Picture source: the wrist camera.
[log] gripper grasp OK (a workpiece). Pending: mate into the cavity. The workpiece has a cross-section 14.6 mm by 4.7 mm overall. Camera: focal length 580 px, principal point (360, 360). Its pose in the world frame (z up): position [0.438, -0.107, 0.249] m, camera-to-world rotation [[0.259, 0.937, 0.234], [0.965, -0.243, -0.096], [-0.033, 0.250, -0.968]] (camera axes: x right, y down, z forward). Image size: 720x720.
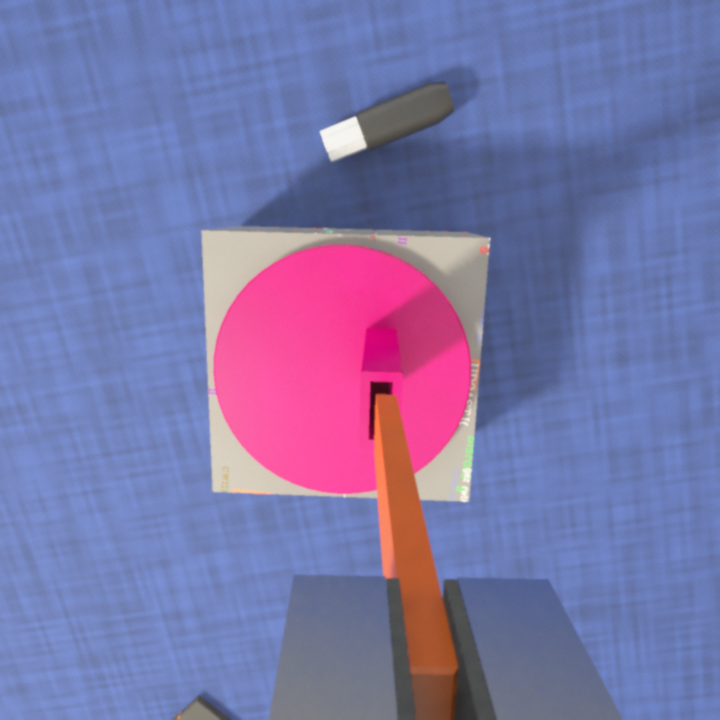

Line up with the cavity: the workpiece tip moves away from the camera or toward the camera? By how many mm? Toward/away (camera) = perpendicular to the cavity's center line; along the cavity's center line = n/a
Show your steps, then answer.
Tip at (385, 423), cavity at (380, 411)
Gap along the axis ≈ 7.6 mm
Pushed straight in, it lands at (384, 412)
Its miss has a component of 1.6 px away from the camera
Scale that way ≈ 3.8 px/mm
Offset = 1.6 / 3.8 = 0.4 mm
Final answer: toward, 0.4 mm

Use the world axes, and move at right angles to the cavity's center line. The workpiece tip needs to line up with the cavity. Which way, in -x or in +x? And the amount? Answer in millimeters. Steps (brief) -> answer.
Move right ≈ -1.1 mm, along [0.24, 0.97, 0.00]
Move away from the camera ≈ -0.4 mm, along [0.97, -0.24, 0.00]
x: -1.1 × 0.24 + -0.4 × 0.97 = -0.7 mm
Final answer: -x, 0.7 mm

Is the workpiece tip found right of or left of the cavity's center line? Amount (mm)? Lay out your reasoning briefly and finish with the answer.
Tip at (385, 423), cavity at (380, 411)
Gap along the axis ≈ 7.6 mm
Pushed straight in, it lands at (384, 412)
Its miss has a component of 4.3 px right
Scale that way ≈ 4.03 px/mm
Offset = 4.3 / 4.03 = 1.1 mm
Final answer: right, 1.1 mm

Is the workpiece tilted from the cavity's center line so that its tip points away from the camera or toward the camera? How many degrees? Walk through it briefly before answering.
If it were straight, the workpiece would be seen about 21° from end-on
It's seen about 20° from end-on
Its back end leans 21 - 20 = 1° toward the camera, so its tip points away from the camera
Final answer: away, 1°

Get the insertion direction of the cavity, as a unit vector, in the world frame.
[0.00, 0.00, -1.00]

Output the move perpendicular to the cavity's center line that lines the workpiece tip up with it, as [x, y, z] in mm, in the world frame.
[-0.7, -0.9, 0.0]

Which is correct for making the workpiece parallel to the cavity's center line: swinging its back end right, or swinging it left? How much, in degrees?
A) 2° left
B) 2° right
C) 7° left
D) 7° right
A

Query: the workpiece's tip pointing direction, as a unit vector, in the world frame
[0.00, -0.04, -1.00]

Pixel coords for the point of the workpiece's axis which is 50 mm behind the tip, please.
(400, 537)

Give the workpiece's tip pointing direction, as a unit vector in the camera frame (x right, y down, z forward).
[-0.01, -0.24, 0.97]

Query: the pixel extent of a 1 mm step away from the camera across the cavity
3.8
